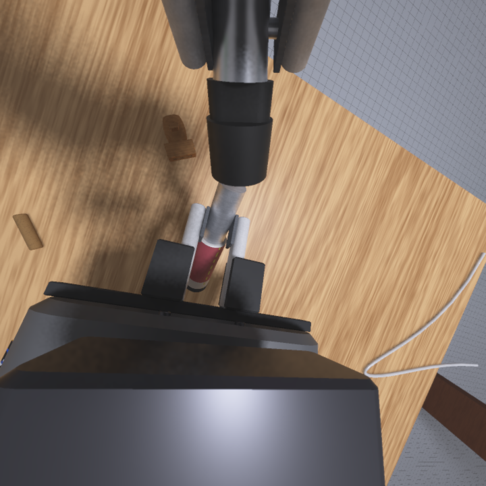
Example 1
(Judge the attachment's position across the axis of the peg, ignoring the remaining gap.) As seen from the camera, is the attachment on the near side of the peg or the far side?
near

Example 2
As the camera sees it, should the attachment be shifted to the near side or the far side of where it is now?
the far side

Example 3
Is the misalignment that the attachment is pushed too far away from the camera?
No

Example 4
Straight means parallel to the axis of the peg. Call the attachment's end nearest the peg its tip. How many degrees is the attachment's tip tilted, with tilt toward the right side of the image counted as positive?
19.7°

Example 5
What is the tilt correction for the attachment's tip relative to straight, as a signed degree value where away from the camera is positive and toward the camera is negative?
-4.6°
